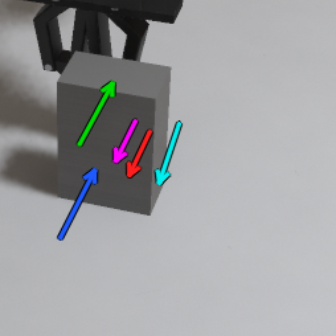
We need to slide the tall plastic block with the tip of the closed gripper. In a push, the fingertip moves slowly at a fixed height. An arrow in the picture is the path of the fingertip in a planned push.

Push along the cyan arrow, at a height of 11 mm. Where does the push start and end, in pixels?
From (179, 123) to (159, 182)

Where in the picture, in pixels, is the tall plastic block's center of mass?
(113, 133)

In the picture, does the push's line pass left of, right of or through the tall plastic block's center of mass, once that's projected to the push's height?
Right of it

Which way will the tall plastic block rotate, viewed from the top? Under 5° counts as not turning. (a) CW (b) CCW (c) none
a
